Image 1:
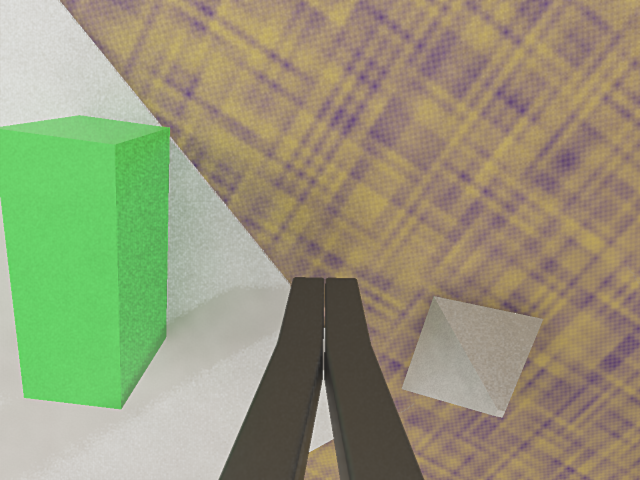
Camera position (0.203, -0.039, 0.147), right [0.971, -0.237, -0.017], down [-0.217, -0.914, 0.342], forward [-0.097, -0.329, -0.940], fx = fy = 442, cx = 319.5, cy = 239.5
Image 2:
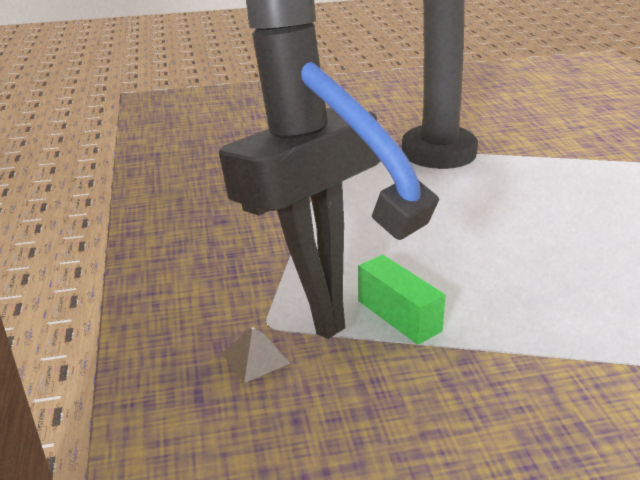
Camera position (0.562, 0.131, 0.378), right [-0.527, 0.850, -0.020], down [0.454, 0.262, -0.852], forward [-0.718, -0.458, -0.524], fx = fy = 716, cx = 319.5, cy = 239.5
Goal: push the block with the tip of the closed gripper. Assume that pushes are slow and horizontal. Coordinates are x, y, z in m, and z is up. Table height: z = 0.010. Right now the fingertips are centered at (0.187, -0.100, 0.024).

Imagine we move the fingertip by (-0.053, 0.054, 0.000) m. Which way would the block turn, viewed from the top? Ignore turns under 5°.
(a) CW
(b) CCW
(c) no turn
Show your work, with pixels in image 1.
The push goes from (324, 296) to (97, 166).
In image 1, it goes mostly left.
The center of mass is at (99, 257). Projected to the push's height, it's at (106, 251).
The push's line passes above the center of mass.
Pushing left, above the center of mass, turns it counterclockwise.
Answer: b

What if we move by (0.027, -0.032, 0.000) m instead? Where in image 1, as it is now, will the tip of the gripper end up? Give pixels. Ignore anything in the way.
(427, 364)
